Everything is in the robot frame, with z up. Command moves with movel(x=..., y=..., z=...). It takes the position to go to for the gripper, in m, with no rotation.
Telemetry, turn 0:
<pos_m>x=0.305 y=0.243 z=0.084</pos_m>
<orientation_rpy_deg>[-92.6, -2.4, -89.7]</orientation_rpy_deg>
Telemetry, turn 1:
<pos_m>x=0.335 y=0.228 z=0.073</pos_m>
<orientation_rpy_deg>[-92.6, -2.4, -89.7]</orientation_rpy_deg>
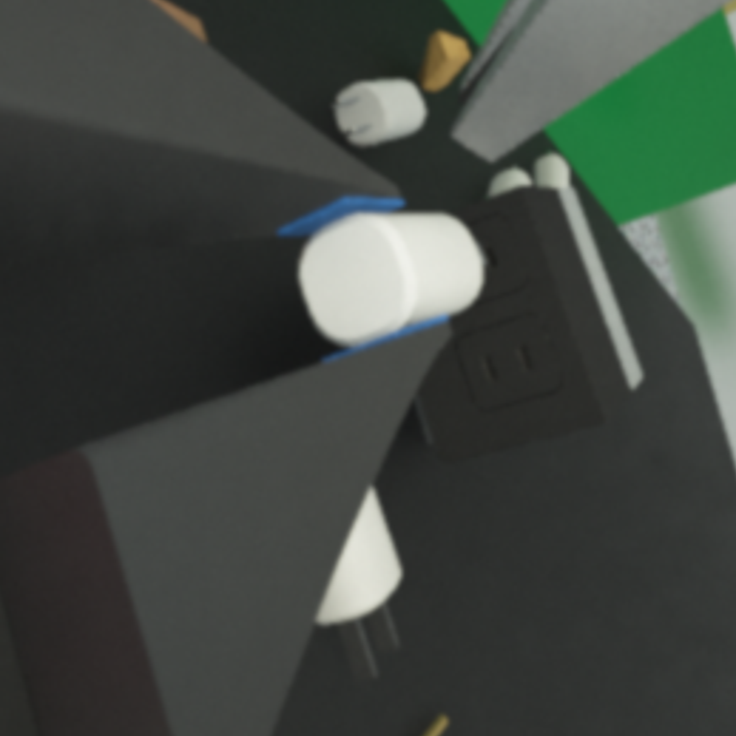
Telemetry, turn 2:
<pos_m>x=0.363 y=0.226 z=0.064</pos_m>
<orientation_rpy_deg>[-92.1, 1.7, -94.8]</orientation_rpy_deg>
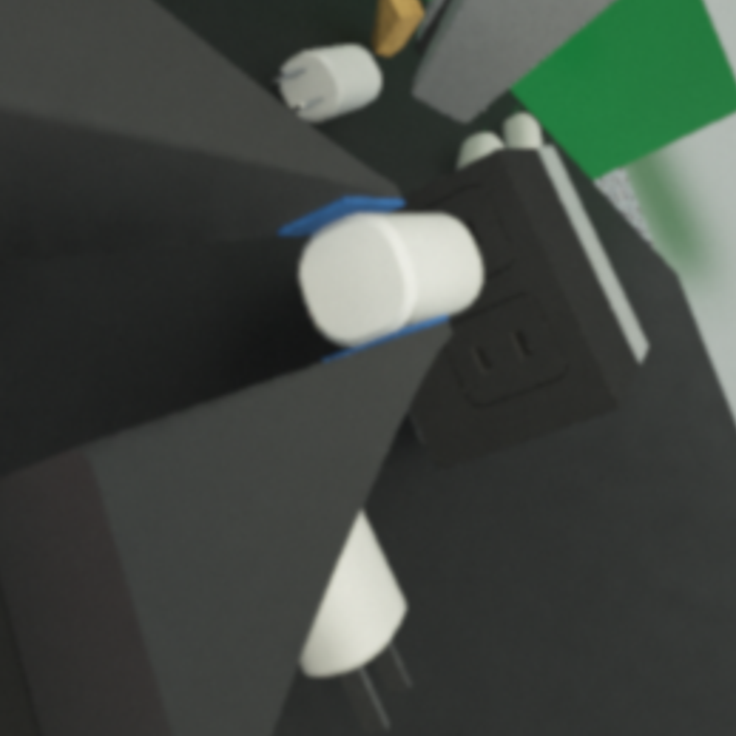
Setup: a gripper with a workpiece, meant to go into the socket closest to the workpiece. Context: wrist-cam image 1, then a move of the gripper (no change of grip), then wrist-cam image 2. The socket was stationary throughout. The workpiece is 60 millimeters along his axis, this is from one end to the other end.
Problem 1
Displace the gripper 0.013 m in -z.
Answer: movel(x=0.363, y=0.226, z=0.051)
